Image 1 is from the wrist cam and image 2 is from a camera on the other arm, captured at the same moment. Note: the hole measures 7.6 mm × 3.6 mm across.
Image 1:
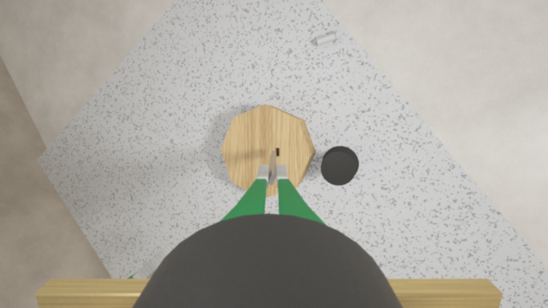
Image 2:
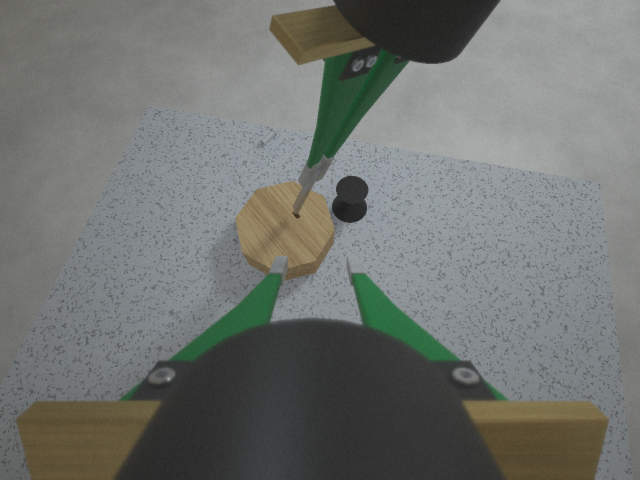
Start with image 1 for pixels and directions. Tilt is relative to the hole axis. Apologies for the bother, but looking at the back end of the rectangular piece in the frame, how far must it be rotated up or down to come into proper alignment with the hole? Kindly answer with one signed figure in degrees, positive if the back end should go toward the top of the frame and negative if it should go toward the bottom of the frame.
+14°

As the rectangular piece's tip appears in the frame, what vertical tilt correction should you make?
Tip tilted down

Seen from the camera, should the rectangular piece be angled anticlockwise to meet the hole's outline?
Yes

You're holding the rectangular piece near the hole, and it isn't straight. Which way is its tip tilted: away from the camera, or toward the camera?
away

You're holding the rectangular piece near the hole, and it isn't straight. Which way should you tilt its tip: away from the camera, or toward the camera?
toward

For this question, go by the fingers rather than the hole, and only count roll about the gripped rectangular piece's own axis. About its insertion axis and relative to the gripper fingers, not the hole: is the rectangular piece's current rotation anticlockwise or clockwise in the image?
clockwise

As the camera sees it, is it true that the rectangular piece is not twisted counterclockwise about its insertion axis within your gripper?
Yes
